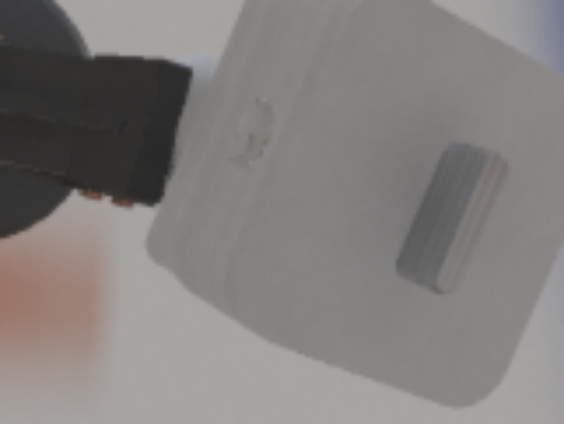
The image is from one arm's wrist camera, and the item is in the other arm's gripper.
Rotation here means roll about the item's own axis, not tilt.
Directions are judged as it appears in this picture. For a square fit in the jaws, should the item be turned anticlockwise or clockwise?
anticlockwise
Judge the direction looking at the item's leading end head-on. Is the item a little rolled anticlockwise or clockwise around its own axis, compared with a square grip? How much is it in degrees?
clockwise, 6.7 degrees
